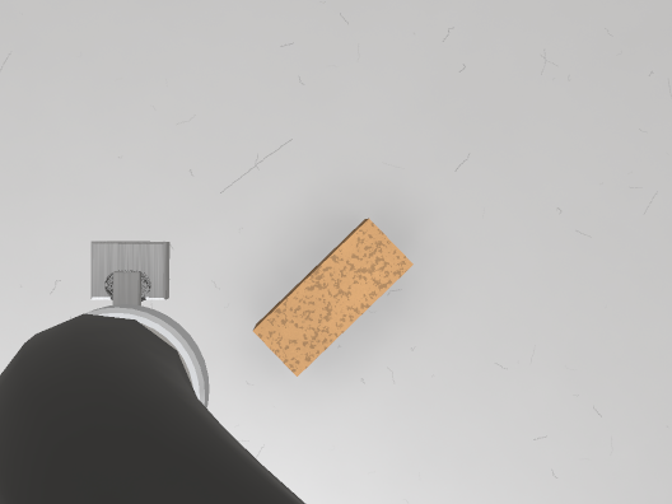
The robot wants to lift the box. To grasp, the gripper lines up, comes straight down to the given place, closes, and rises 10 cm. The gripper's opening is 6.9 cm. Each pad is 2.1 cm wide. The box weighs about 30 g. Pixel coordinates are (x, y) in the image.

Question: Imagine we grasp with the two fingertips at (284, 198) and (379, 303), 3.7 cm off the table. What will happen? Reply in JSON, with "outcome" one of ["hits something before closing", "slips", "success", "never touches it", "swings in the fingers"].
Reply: {"outcome": "slips"}
